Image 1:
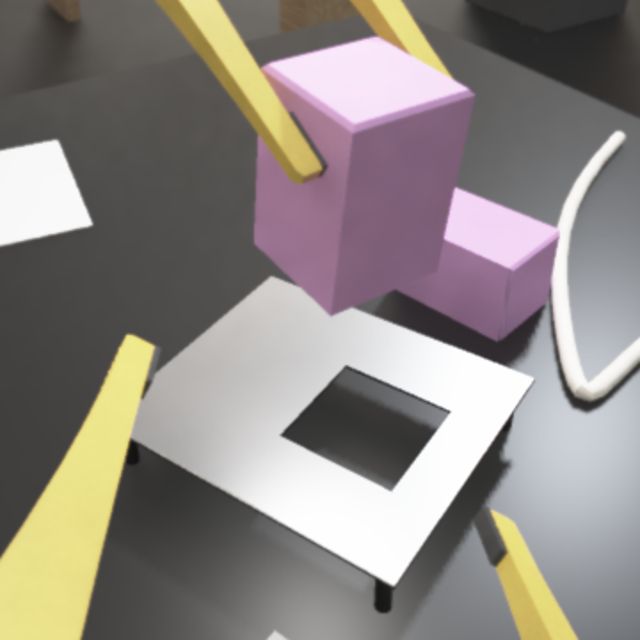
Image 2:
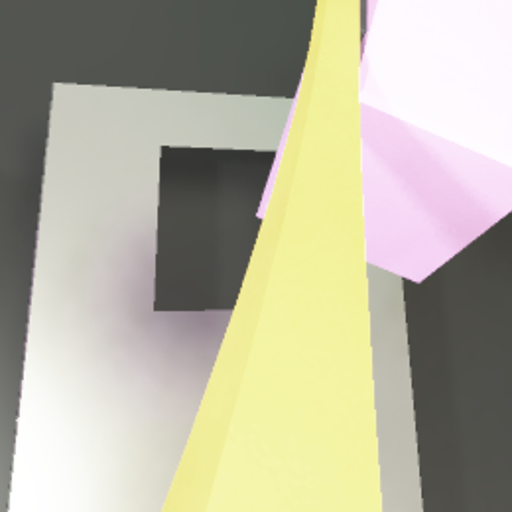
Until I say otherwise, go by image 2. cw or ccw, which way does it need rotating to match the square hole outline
ccw
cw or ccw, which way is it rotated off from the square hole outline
cw
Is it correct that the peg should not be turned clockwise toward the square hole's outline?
Yes
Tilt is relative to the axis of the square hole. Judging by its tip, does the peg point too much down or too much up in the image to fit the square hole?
down
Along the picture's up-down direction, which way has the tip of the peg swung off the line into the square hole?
Downward
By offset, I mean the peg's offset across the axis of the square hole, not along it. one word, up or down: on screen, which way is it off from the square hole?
down
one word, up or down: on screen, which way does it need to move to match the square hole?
up
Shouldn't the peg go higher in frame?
Yes
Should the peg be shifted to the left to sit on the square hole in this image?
Yes
